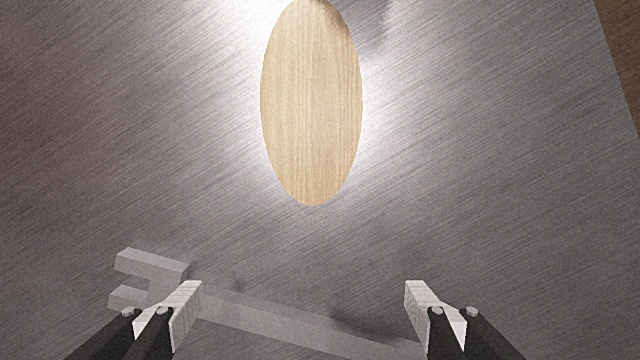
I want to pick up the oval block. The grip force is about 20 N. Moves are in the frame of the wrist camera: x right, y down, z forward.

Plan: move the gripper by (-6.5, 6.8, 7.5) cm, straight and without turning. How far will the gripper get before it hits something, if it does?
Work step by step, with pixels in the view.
Path of the gripper's tip: (303, 293) to (230, 338)
Height above the table: 6.2 cm to 0.3 cm
After 10.1 cm, a finger hits the wrench at (309, 341).
Answer: About 10.1 cm

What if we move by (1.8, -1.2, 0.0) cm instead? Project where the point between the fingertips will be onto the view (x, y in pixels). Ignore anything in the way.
(337, 270)

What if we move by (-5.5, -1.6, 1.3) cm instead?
(212, 257)
